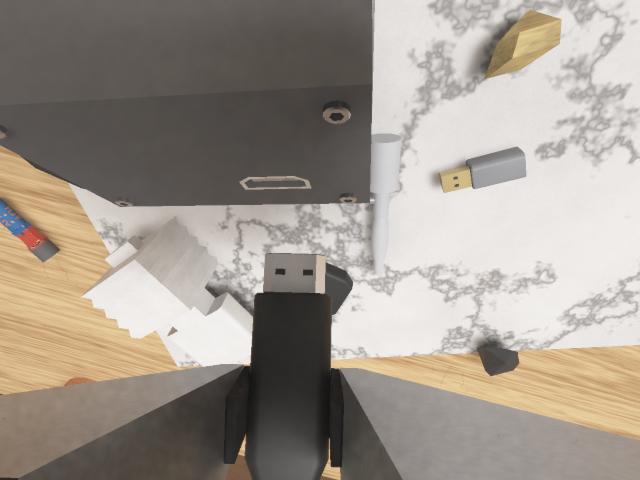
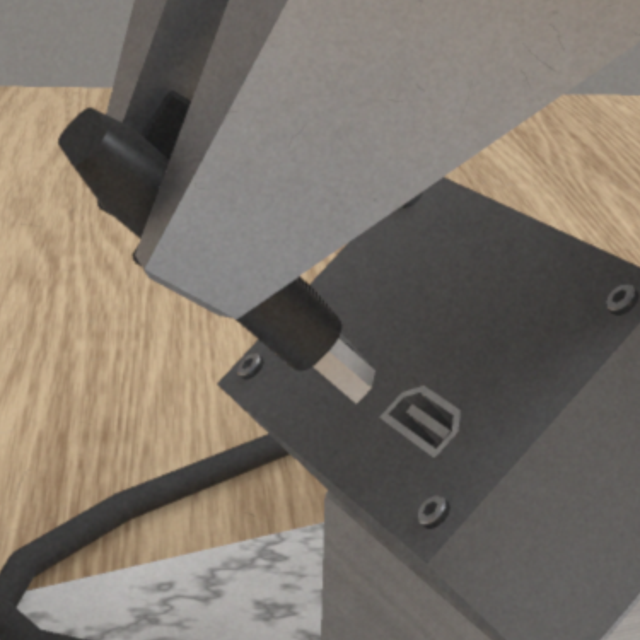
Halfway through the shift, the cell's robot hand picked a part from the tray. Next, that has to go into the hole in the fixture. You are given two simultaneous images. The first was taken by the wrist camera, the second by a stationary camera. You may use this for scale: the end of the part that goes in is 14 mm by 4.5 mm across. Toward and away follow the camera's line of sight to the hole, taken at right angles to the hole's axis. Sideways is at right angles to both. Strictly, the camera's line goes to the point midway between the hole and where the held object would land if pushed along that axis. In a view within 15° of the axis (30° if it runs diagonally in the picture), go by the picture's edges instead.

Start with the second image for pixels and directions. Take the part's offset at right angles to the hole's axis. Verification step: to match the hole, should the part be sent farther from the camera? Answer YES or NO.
YES

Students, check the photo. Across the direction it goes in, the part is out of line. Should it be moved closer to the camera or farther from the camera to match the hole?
Farther

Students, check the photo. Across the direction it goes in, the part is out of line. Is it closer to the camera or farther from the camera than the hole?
Closer

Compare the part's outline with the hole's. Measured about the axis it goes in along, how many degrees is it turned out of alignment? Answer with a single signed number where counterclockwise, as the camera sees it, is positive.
-7.7 degrees

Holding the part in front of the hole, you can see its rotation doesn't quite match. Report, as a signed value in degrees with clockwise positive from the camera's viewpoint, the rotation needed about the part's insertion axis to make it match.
-7.7 degrees

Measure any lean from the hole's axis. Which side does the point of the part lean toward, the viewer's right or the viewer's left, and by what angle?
The viewer's right, 3.7°
